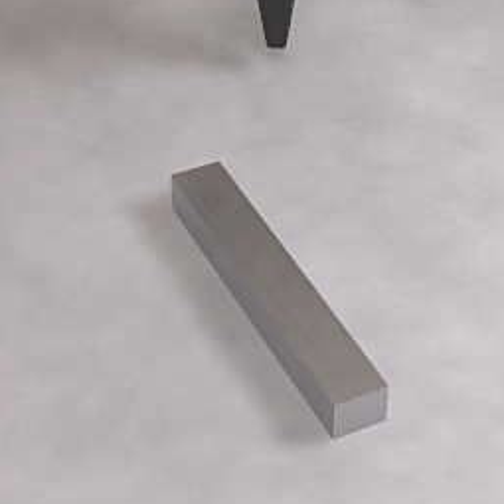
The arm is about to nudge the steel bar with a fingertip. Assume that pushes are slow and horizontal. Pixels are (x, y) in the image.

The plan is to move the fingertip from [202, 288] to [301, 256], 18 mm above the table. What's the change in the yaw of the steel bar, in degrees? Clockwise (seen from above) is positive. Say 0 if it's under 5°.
26
